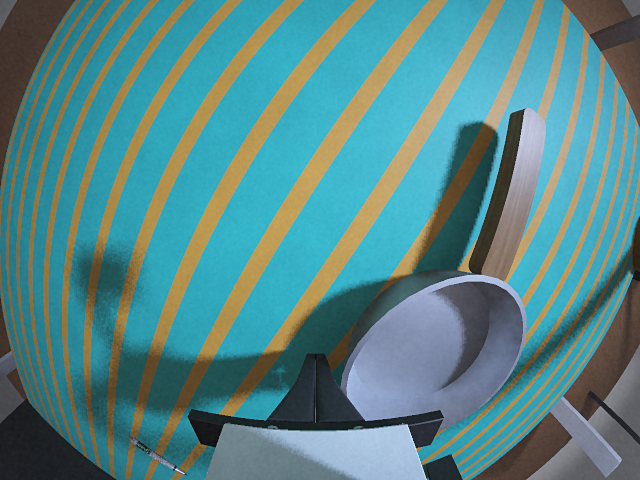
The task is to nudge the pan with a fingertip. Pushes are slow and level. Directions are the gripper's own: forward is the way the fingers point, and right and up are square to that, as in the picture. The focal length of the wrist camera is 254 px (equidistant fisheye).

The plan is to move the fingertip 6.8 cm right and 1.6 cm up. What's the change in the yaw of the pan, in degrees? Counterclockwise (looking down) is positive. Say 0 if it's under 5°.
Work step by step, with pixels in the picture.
The push goes from (315, 355) to (422, 330).
In the picture, it goes mostly right.
The center of mass is at (438, 342).
The push's line passes above the center of mass.
Pushing right, above the center of mass, turns it clockwise.
Answer: -10

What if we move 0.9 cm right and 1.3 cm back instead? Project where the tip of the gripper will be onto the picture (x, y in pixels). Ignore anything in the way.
(331, 368)
